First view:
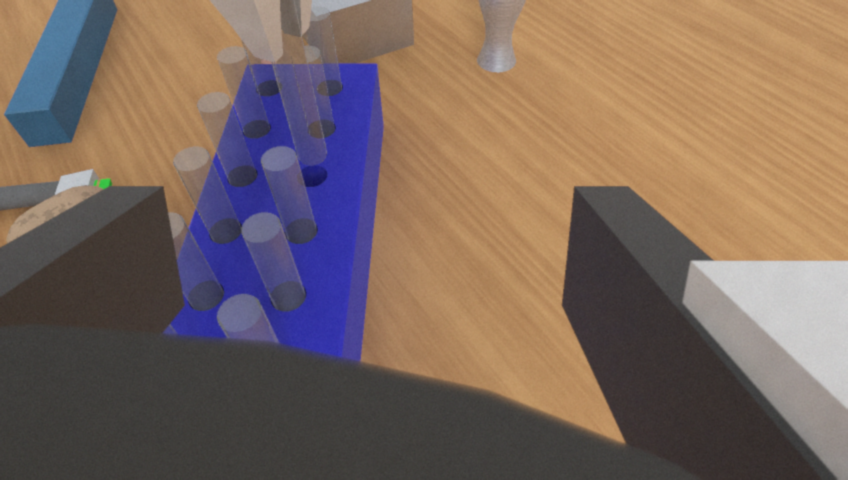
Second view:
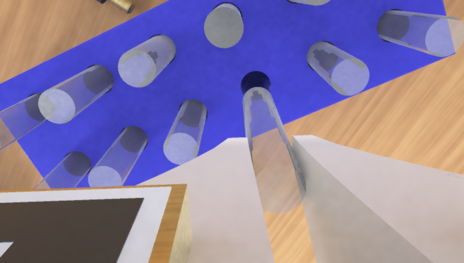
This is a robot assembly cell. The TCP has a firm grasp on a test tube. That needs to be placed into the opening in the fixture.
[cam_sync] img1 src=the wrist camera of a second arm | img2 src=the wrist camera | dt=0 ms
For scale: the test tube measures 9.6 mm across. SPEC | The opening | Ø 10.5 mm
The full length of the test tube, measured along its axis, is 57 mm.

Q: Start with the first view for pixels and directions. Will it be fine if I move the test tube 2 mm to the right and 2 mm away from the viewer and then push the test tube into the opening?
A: Not yet. That move goes the wrong way. Shift the test tube 2 mm to the left and 2 mm away from the viewer. Then push it straight in.
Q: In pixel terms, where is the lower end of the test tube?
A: (312, 156)
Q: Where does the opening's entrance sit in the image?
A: (312, 176)
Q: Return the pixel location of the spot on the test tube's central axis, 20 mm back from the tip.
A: (300, 106)
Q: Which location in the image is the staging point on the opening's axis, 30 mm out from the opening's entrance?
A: (294, 105)
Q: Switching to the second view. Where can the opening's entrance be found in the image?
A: (255, 86)
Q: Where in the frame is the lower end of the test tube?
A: (257, 100)
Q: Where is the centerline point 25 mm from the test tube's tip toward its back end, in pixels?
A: (263, 127)
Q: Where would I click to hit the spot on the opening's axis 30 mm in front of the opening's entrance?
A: (261, 112)
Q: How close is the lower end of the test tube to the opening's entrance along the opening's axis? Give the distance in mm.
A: 10 mm
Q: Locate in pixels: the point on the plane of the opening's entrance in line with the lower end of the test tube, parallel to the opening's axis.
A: (255, 92)
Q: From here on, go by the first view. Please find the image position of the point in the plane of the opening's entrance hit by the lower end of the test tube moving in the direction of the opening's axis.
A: (318, 178)
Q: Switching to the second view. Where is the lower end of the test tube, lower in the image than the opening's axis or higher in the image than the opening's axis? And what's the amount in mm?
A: 2 mm lower
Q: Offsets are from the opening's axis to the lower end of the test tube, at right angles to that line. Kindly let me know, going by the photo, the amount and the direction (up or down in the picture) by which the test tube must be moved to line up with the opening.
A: Up, 2 mm
